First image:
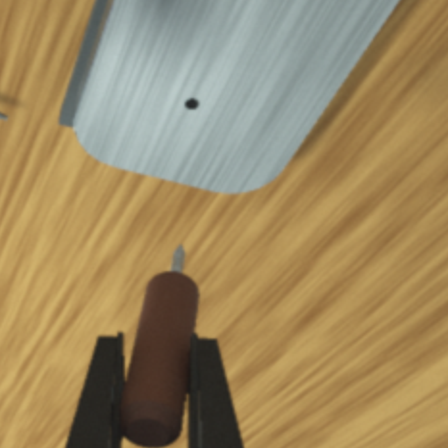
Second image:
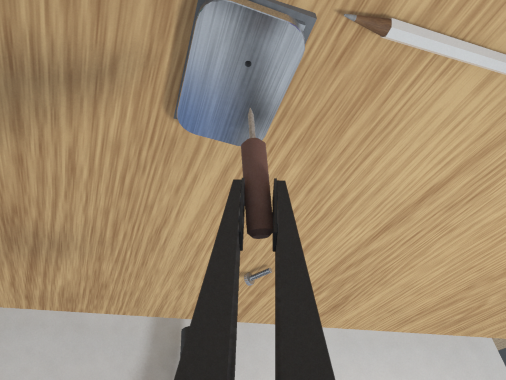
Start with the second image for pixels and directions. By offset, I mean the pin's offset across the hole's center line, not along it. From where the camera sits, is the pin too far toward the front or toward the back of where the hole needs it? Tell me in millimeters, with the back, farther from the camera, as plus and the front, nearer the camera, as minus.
-2 mm
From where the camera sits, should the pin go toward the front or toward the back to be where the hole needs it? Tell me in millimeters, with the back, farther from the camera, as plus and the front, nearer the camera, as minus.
+2 mm
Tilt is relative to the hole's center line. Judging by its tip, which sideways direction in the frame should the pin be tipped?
Right
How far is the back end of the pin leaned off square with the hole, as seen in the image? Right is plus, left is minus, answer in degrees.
7.0°
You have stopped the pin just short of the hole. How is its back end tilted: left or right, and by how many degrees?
Right, 7.0°
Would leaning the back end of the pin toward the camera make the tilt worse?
No
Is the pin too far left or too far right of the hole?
right
